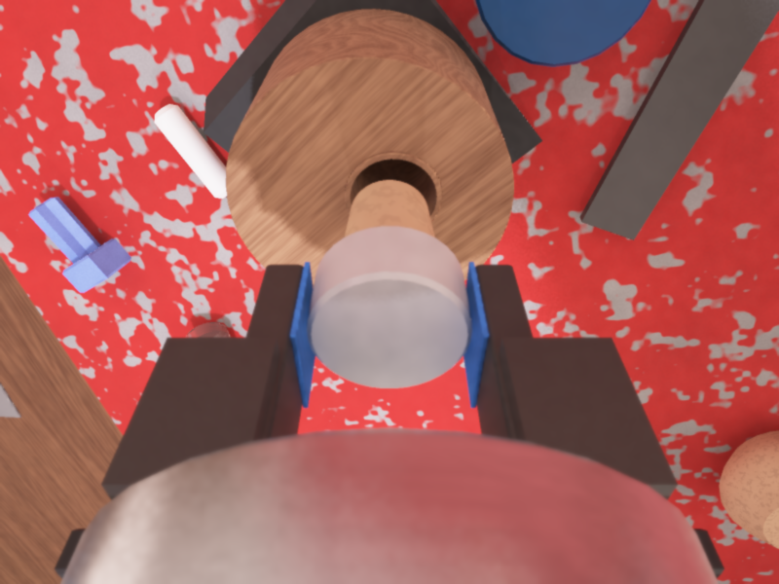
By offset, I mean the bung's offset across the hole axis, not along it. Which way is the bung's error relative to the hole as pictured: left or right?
Left
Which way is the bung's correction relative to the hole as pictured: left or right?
Right
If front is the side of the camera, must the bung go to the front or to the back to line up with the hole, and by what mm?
To the back, 0.9 mm.
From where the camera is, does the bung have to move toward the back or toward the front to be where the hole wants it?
back
